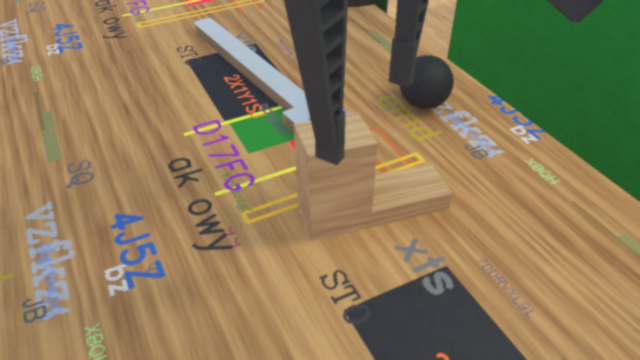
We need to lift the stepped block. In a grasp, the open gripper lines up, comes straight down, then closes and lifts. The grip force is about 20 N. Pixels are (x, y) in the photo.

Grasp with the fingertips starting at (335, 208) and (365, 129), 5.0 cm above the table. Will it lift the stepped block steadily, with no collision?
Yes
